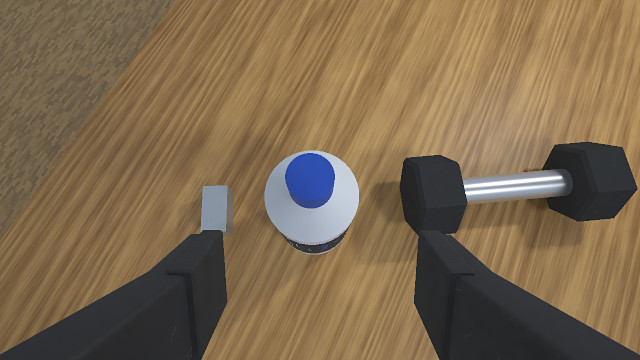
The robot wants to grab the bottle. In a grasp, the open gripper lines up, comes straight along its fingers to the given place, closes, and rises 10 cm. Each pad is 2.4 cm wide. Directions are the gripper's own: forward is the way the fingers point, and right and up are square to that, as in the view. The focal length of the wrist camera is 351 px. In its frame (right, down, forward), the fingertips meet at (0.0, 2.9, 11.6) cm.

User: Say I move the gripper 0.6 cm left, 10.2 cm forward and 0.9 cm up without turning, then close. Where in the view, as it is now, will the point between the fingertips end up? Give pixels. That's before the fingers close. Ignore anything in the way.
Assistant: (311, 174)

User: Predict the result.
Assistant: It's held firmly, and lifts cleanly.
